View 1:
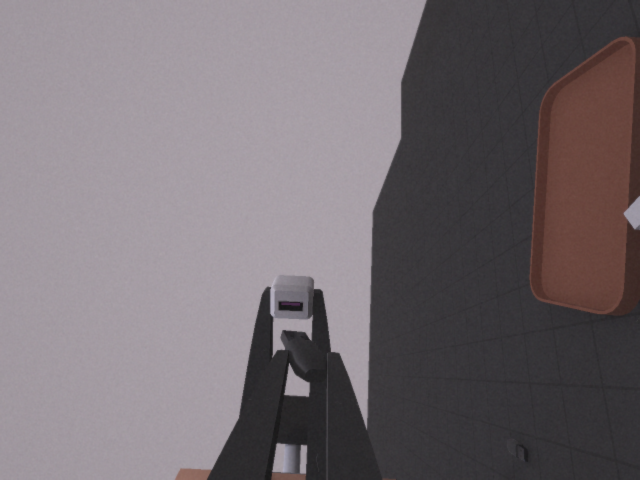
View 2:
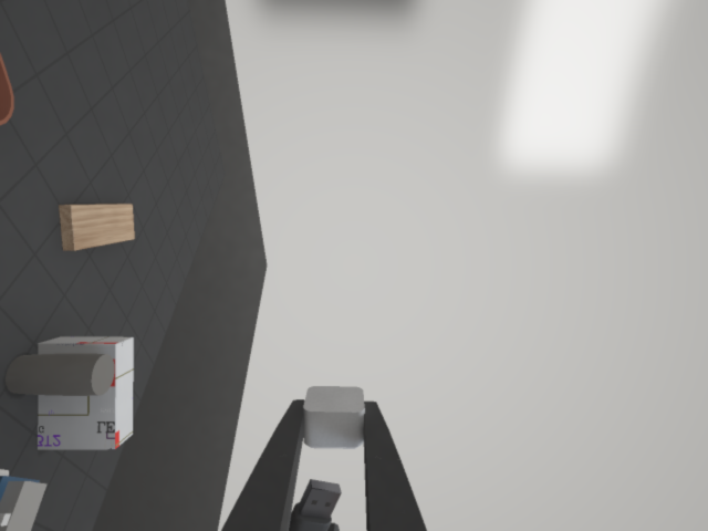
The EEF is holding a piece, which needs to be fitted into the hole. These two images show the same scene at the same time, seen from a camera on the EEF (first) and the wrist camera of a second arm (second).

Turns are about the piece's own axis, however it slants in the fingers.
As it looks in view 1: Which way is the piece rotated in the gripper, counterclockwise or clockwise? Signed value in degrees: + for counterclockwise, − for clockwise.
-14
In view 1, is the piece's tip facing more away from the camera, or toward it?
Away
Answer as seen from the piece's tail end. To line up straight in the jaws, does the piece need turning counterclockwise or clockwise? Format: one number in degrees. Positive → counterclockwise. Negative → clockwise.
14
